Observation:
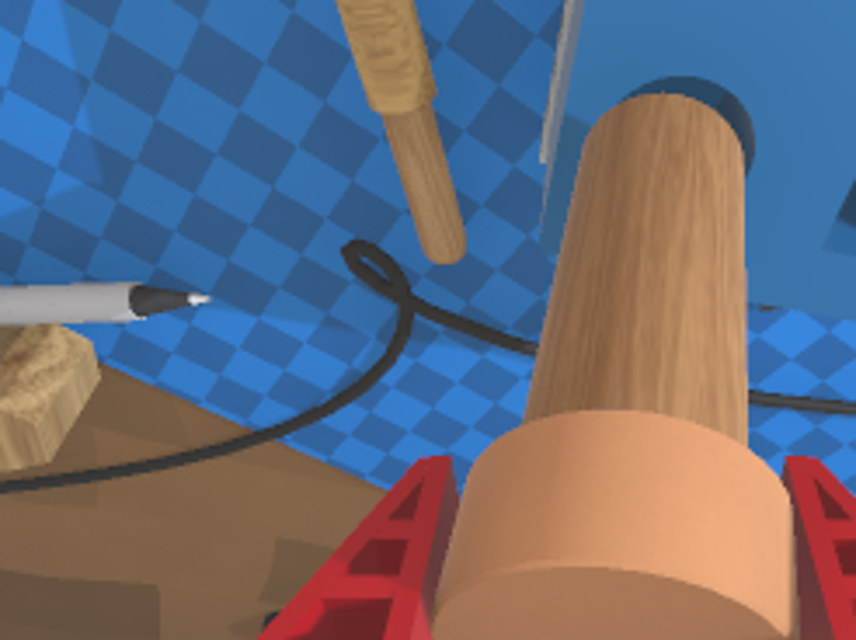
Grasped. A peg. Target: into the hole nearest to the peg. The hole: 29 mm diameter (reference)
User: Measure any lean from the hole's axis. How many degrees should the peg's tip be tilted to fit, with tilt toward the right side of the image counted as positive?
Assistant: -6°
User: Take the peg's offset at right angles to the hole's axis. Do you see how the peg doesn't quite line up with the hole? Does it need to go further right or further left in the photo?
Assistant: It needs to go further right.
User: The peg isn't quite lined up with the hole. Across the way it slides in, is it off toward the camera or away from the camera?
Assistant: toward
